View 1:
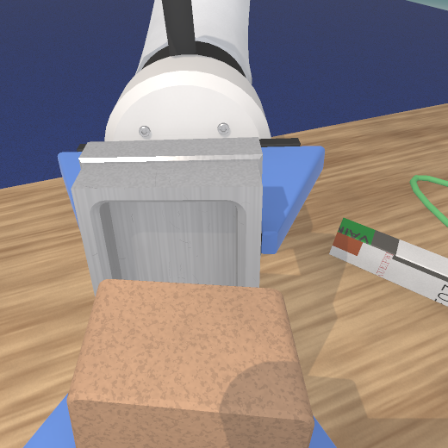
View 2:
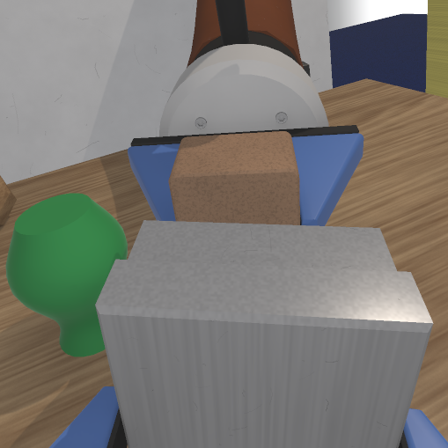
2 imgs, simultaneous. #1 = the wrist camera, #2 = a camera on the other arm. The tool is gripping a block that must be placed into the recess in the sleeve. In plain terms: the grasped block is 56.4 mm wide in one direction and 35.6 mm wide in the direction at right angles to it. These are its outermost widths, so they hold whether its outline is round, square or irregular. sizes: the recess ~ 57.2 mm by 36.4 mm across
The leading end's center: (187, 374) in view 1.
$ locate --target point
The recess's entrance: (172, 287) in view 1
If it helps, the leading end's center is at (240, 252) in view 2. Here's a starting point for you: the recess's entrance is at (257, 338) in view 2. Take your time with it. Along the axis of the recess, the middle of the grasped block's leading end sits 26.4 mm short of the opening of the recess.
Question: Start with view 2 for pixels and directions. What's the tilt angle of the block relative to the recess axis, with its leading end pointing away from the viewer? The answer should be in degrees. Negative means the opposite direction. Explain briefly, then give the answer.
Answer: Leading end at (240, 252)
20 mm back along its center line: (241, 210)
If it were straight, that would be at (243, 211)
The difference has a component of 0.8 px toward the viewer
At about 2.39 px/mm, that's 0.8 / 2.39 = 0.3 mm
Its rear end leans asin(0.3 / 20) = 1° that way, so its leading end points away from the viewer
Answer: +1
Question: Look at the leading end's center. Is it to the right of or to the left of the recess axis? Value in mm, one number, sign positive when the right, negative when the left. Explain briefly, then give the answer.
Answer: Leading end at (240, 252), recess at (257, 338)
Gap along the axis ≈ 26.4 mm
Pushed straight in, it lands at (235, 330)
Its miss has a component of 22.5 px to the left
Scale that way ≈ 4.19 px/mm
Offset = 22.5 / 4.19 = 5.4 mm
Answer: -5.4
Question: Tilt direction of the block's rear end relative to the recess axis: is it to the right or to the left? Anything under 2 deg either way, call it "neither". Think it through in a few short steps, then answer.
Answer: Leading end at (240, 252)
20 mm back along its center line: (241, 210)
If it were straight, that would be at (243, 211)
The difference has a component of 1.6 px to the left
At about 2.94 px/mm, that's 1.6 / 2.94 = 0.5 mm
Its rear end leans asin(0.5 / 20) = 1° that way, so its leading end points to the right
Answer: neither
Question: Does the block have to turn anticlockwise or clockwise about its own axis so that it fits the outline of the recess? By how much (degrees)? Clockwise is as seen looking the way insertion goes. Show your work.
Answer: Across its leading end, its midline runs from (183, 254) to (298, 251)
Matched to the recess, that would run from (183, 251) to (298, 253)
So it's rolled about 4° clockwise
Answer: anticlockwise, 4 deg
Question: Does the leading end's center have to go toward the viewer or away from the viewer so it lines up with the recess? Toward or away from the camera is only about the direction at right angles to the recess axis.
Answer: away
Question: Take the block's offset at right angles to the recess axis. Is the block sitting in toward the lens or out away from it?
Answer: in
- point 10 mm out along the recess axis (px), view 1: (170, 317)
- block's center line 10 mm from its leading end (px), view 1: (186, 423)
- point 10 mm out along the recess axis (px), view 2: (257, 304)
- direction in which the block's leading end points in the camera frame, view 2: [-0.06, 0.45, -0.89]
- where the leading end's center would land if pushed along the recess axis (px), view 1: (191, 282)
